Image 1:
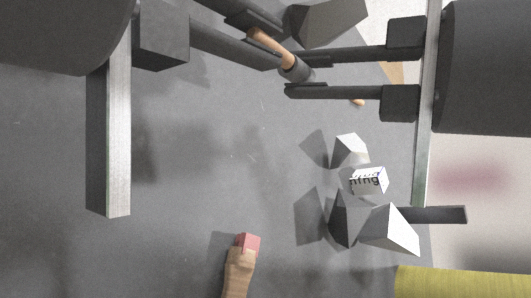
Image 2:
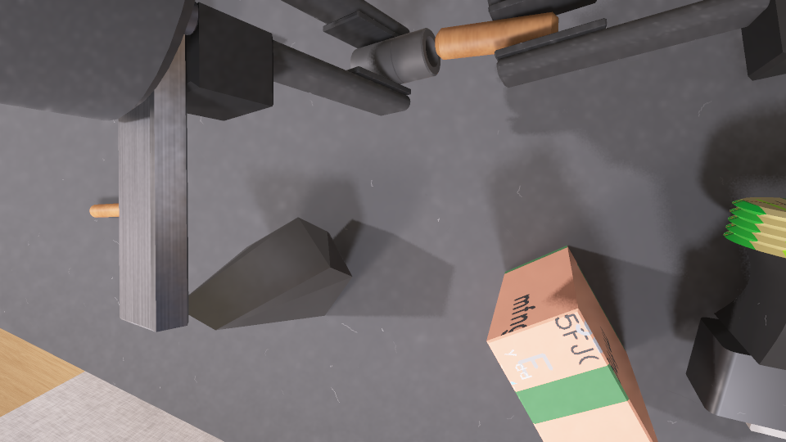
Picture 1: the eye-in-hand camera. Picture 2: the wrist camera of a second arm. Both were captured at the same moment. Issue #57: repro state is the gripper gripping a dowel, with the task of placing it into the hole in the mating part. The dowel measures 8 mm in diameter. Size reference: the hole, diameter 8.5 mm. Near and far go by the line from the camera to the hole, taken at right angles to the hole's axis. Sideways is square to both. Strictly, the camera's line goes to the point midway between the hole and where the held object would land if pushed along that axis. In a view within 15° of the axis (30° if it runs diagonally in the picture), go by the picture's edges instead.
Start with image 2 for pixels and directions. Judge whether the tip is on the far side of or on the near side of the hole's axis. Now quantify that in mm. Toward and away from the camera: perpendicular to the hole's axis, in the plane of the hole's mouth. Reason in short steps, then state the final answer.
Image 2: tip at (437, 44), hole at (431, 52)
Image 1: tip at (289, 62), hole at (287, 65)
Let g be the gap along the axis, d the offset away from image 2's camera, and s the offset downward in image 2
s ≈ -1.4 mm
In image 2 it looks 1.9 mm out along the axis: 0.93 g + 0.37 d = 1.9
In image 1 it looks -1.5 mm across the axis (down is positive): 0.87 d - 0.49 s = -1.5
Solving: g = 3.0 mm, d = -2.5 mm
Answer: Near side, 2.5 mm
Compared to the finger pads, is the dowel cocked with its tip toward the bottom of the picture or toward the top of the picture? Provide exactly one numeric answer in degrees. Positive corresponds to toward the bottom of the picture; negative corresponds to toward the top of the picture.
-10
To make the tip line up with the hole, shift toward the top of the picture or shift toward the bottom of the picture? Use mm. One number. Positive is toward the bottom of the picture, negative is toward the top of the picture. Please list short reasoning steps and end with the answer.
Tip at (437, 44), hole at (431, 52)
Gap along the axis ≈ 3.1 mm
Pushed straight in, it lands at (427, 47)
Its miss has a component of 5.4 px toward the top of the picture
Scale that way ≈ 3.84 px/mm
Offset = 5.4 / 3.84 = 1.4 mm
Answer: 1.4
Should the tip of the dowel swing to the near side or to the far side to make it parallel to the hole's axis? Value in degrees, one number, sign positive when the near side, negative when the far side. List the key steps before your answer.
Tip at (437, 44)
30 mm back along its center line: (556, 29)
If it were straight, that would be at (555, 12)
The difference has a component of 1.1 px to the far side
At about 0.52 px/mm, that's 1.1 / 0.52 = 2.1 mm
Its rear end leans asin(2.1 / 30) = 4° that way, so its tip points to the near side
Answer: -4
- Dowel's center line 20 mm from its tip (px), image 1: (265, 44)
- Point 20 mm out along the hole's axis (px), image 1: (267, 50)
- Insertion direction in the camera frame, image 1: [0.53, 0.08, 0.84]
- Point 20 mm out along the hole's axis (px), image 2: (502, 32)
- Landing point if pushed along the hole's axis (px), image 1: (292, 64)
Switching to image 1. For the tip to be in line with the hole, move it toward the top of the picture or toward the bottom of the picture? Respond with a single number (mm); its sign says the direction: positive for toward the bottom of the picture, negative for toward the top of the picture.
1.5
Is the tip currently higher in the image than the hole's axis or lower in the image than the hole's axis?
Higher
